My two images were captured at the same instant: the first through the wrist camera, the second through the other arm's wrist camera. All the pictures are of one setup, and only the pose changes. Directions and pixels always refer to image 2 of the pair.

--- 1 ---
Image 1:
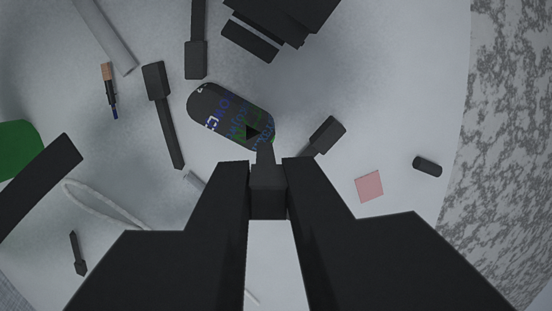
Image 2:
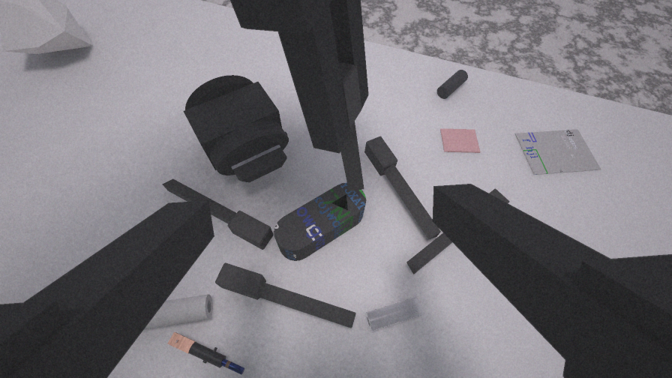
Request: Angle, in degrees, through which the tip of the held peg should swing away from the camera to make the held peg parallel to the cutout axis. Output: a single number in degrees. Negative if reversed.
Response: 5
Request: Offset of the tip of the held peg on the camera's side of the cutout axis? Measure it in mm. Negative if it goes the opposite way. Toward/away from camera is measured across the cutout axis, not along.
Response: -7.2
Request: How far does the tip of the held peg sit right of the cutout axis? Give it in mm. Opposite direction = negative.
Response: 8.1
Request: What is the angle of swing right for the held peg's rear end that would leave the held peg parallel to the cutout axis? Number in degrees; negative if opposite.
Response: 11

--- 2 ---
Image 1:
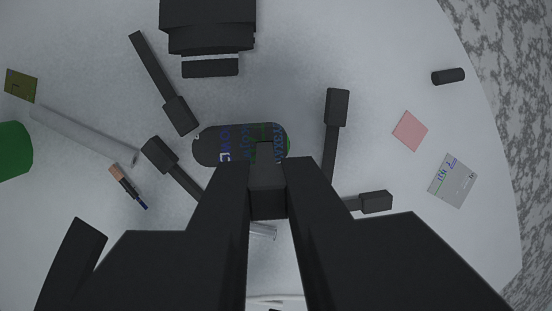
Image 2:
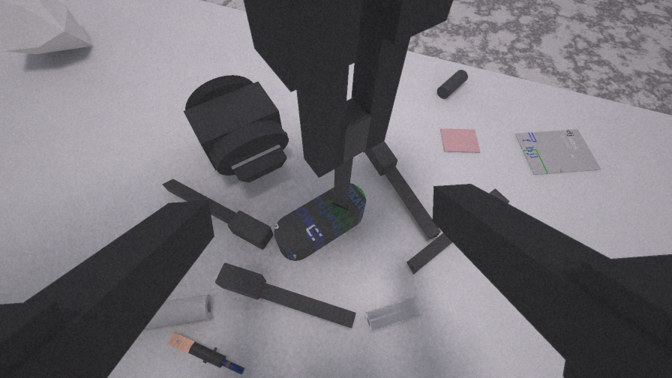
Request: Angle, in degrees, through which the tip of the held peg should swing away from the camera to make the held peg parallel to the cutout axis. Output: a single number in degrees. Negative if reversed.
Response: 0
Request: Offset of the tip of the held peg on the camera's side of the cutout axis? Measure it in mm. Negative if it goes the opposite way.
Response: 0.0
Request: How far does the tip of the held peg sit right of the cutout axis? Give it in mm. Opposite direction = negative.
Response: 0.0
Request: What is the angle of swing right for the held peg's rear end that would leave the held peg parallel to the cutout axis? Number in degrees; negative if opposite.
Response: 0

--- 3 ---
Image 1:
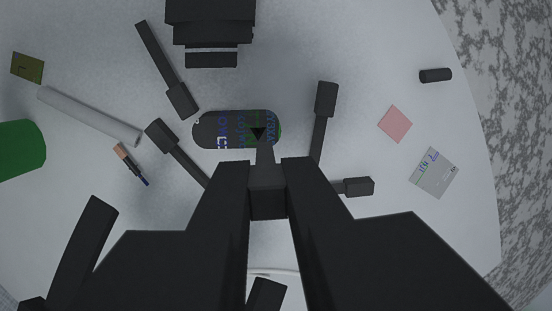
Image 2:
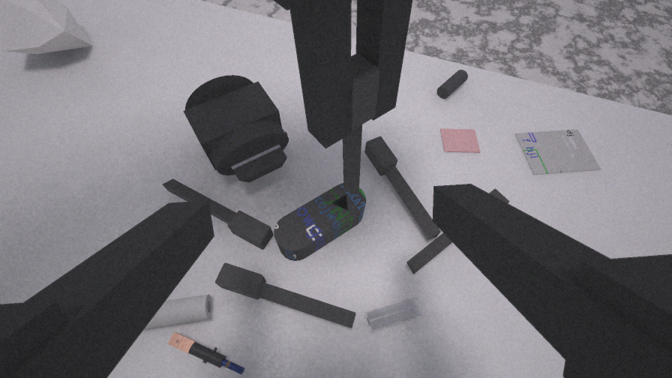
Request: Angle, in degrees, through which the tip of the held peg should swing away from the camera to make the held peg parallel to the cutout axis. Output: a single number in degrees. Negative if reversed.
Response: 4
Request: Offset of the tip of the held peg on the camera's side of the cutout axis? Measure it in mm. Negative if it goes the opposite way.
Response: 0.4
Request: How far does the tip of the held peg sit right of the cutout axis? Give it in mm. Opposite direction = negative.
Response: 6.0
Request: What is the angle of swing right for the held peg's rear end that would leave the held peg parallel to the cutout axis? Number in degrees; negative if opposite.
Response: 4

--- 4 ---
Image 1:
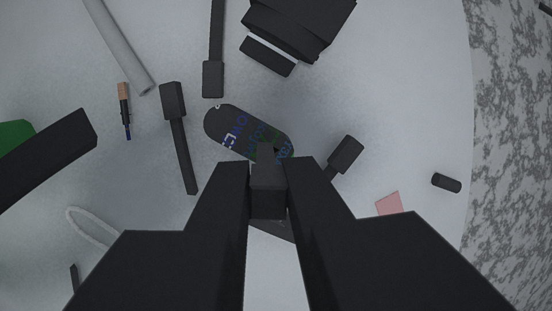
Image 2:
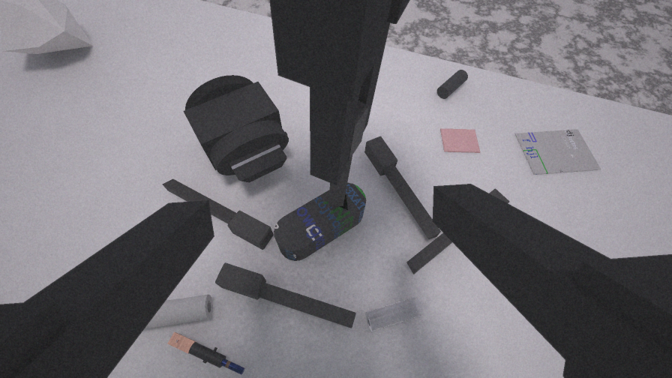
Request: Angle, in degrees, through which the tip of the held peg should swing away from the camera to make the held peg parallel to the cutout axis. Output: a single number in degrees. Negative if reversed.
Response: 1
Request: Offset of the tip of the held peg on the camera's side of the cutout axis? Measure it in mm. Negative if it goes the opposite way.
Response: 1.7
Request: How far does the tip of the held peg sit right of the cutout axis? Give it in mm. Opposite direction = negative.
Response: -4.3
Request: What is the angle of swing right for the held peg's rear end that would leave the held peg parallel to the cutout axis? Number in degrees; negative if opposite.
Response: -2
